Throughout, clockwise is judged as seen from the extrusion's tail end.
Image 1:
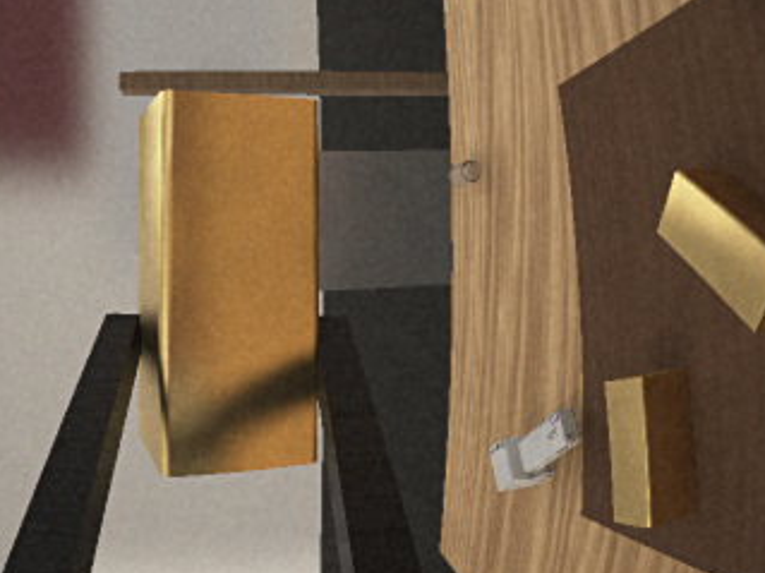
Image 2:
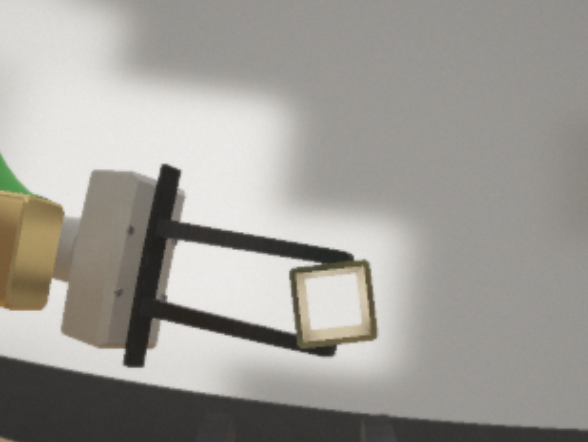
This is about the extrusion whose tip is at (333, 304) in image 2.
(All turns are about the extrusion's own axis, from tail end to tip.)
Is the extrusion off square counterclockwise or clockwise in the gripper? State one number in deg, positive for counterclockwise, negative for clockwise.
-17

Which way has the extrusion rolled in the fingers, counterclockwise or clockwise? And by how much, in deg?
clockwise, 17°
